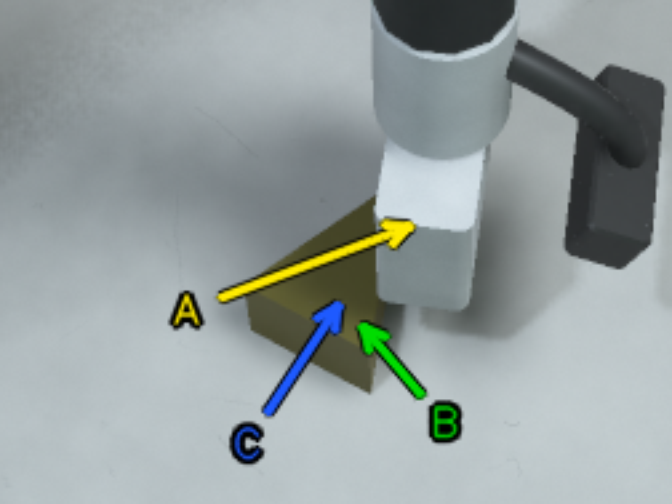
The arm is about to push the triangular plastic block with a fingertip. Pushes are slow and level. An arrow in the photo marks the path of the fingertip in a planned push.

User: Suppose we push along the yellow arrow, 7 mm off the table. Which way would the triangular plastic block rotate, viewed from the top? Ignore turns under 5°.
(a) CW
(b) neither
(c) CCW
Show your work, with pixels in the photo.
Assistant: The push goes from (221, 297) to (408, 226).
In the photo, it goes mostly right.
The center of mass is at (338, 294). Projected to the push's height, it's at (339, 308).
The push's line passes above the center of mass.
Pushing right, above the center of mass, turns it clockwise.
Answer: a
